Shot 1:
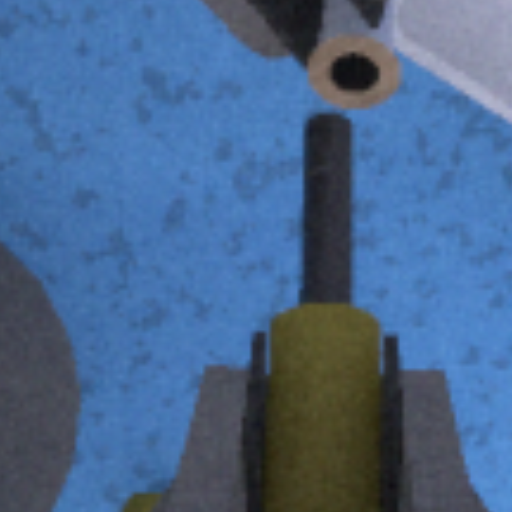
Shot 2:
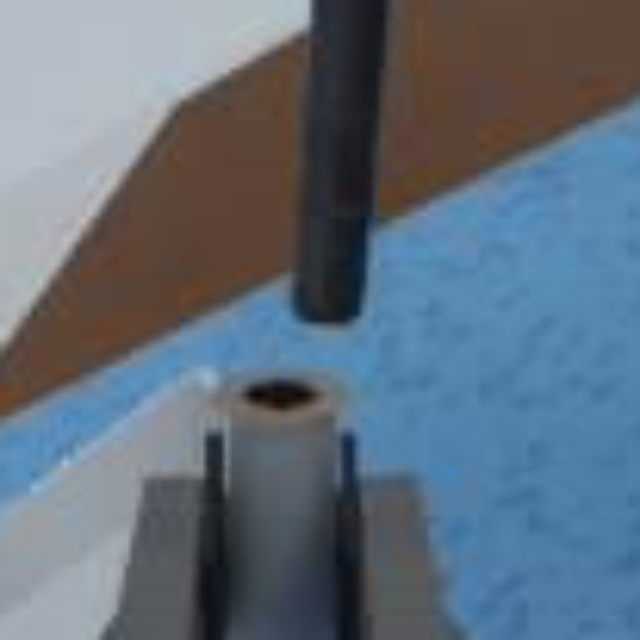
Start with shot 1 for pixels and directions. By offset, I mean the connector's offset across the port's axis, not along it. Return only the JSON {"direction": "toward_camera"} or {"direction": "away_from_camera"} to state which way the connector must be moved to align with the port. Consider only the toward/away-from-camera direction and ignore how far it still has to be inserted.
{"direction": "toward_camera"}
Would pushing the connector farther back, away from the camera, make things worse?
Yes
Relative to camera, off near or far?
Far
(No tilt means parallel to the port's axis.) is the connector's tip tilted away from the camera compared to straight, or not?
no
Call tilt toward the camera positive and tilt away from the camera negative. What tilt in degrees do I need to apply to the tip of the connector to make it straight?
-11°
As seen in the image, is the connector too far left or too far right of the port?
Too far left
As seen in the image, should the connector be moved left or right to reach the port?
Right
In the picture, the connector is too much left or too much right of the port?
Too much left
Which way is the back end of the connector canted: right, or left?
It's canted right.
